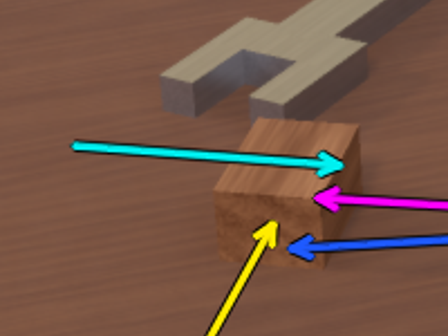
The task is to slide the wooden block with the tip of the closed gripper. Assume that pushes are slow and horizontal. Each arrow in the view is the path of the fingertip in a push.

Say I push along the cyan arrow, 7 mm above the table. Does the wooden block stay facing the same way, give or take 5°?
No
